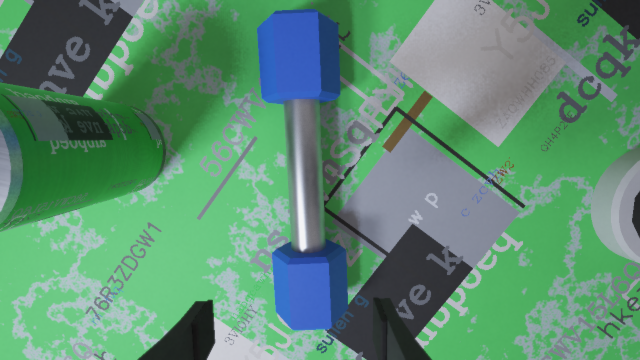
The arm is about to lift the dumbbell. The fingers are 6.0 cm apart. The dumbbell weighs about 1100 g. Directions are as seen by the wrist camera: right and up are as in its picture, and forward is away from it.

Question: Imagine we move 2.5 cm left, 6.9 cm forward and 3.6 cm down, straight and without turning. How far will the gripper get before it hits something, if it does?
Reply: All the way
